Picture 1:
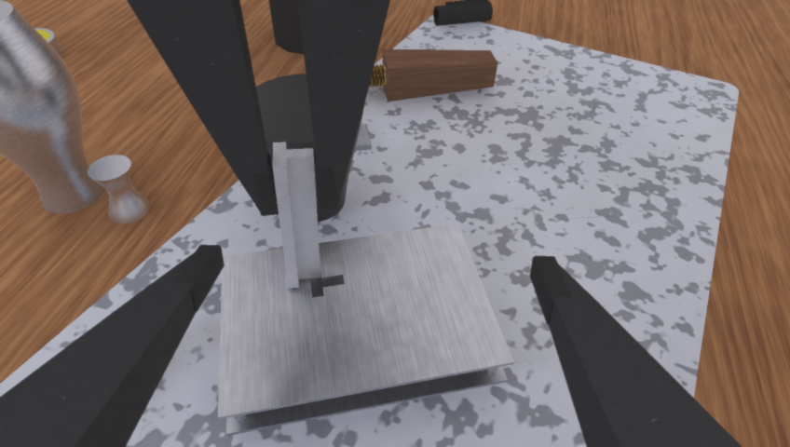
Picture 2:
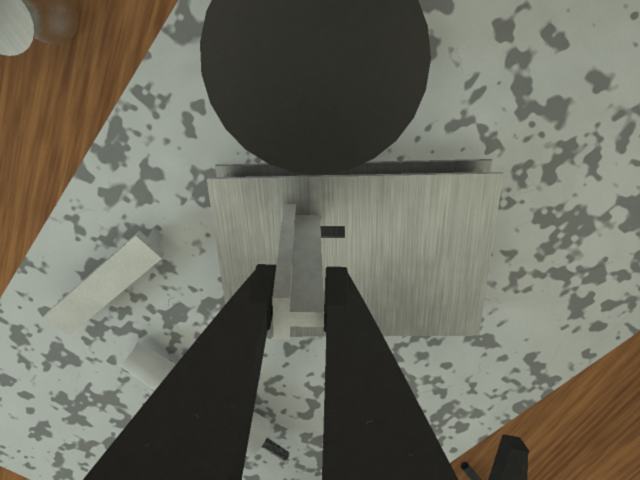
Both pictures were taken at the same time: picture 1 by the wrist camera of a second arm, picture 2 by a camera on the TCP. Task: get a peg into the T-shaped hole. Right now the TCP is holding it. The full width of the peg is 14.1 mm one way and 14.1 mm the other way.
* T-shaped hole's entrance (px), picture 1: (327, 281)
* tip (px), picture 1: (304, 274)
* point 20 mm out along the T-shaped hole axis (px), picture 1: (323, 251)
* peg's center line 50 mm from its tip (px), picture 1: (296, 187)
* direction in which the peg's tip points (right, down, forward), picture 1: [-0.06, 0.72, 0.69]
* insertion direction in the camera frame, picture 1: [-0.02, 0.70, 0.71]
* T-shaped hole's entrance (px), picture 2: (326, 232)
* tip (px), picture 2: (302, 220)
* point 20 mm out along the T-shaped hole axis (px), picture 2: (325, 257)
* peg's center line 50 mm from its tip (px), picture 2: (299, 289)
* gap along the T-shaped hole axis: 0.5 mm
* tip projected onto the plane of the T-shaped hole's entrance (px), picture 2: (302, 220)
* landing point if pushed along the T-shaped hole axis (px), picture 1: (304, 275)
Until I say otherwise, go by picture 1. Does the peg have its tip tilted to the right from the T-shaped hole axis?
no
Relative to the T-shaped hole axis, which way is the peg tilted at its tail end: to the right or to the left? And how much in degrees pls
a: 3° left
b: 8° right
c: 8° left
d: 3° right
d
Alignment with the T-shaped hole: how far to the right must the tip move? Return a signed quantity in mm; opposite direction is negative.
9.4
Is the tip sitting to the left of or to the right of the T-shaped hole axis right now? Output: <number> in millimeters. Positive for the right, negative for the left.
-9.4
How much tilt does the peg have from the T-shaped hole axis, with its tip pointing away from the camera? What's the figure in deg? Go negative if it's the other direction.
-1
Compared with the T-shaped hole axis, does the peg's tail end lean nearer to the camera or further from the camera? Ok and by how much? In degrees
further, 1°
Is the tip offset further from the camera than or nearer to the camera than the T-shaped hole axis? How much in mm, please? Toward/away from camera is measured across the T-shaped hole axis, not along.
further, 5.6 mm
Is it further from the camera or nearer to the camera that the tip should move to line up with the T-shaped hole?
nearer
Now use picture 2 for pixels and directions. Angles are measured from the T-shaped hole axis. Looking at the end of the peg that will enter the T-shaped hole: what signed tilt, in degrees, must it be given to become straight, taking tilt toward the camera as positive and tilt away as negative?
2°
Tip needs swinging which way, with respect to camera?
Toward the camera.
